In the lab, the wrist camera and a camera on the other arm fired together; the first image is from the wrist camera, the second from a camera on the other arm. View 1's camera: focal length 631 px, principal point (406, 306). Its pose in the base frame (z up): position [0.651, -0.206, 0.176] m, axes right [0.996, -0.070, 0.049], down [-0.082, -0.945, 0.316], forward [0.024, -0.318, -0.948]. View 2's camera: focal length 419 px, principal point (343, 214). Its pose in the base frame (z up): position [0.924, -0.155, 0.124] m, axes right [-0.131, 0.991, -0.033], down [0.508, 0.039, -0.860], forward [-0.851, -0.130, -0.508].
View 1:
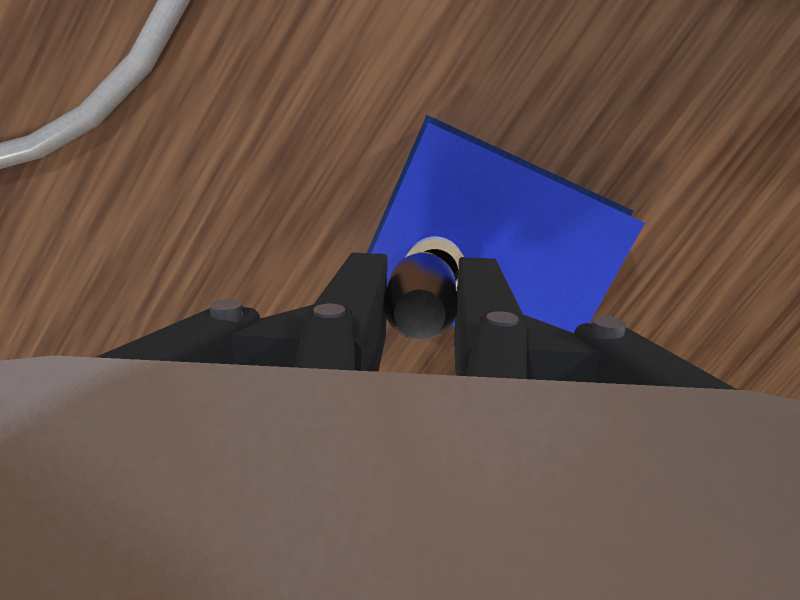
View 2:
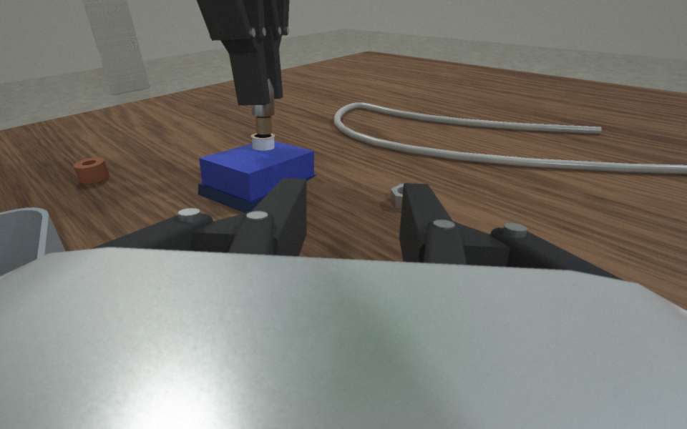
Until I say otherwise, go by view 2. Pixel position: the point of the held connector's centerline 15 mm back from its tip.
(263, 112)
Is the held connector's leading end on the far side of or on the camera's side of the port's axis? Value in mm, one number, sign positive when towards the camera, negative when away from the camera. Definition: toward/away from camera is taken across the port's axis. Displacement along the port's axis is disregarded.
-2.5
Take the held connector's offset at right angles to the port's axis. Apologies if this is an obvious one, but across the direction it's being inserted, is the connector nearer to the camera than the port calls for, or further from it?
further
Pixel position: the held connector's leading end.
(264, 134)
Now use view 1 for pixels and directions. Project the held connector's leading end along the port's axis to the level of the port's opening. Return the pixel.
(423, 272)
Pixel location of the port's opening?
(434, 272)
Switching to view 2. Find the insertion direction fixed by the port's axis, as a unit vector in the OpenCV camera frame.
[-0.03, 0.90, 0.43]
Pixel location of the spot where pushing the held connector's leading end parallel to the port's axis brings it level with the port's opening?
(264, 134)
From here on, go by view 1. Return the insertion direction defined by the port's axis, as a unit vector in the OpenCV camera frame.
[0.05, -0.27, 0.96]
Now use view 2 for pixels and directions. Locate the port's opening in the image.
(262, 135)
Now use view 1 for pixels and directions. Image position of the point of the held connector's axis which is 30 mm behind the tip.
(420, 304)
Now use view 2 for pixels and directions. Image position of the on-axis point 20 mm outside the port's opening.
(261, 105)
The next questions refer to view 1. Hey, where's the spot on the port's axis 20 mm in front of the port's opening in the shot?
(433, 292)
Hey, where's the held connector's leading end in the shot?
(423, 272)
